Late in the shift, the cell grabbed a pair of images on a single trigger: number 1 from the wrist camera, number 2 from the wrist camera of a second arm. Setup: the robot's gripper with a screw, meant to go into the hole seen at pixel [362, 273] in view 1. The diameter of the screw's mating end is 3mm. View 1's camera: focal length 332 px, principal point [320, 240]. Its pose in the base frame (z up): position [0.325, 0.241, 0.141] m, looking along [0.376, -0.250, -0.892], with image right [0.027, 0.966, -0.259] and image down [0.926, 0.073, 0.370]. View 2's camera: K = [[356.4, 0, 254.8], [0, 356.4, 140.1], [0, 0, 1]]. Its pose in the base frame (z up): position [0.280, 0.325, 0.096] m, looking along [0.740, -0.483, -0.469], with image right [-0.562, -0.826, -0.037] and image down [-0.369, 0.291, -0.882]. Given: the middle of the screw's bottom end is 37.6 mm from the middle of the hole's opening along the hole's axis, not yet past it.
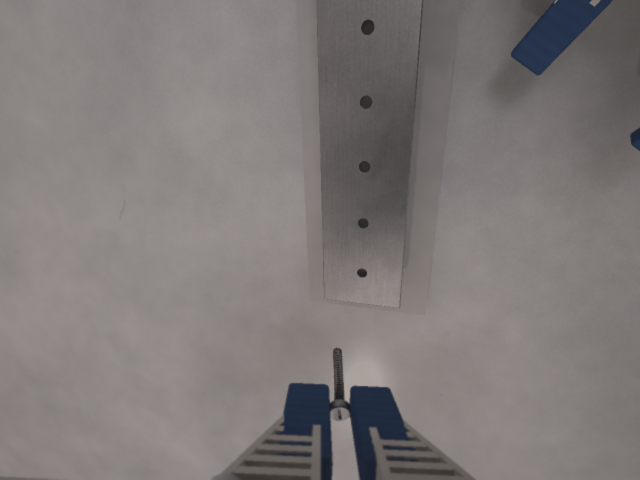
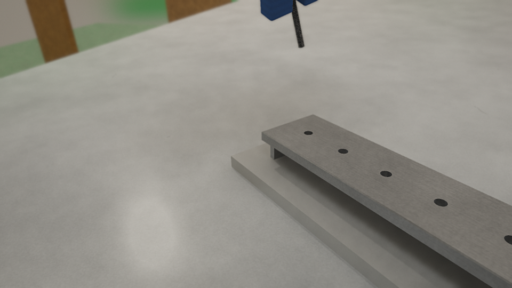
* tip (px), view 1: [337, 350]
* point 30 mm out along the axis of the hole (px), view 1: [348, 315]
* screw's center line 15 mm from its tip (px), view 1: [338, 389]
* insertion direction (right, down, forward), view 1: [0.26, -0.37, 0.89]
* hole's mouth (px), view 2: [308, 132]
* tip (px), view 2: [301, 46]
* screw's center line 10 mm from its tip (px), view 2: [297, 24]
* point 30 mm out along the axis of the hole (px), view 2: [310, 69]
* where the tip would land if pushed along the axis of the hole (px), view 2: [299, 125]
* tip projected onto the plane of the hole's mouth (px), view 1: [356, 291]

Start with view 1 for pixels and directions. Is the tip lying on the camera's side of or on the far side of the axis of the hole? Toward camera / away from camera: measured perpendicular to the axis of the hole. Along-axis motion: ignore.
far side

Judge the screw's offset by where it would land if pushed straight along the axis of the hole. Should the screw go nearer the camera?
Yes
